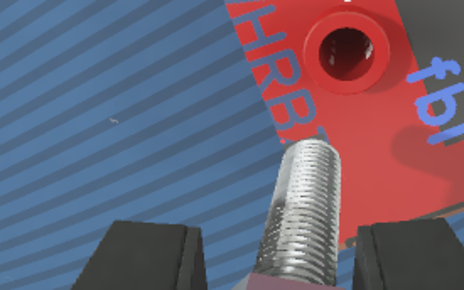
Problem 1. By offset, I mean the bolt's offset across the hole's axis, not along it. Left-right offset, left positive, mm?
4 mm
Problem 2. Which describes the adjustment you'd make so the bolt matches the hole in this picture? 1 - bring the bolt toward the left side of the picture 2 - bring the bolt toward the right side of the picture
2
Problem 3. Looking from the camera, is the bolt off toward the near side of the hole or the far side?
Far side
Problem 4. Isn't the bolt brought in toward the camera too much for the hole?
No
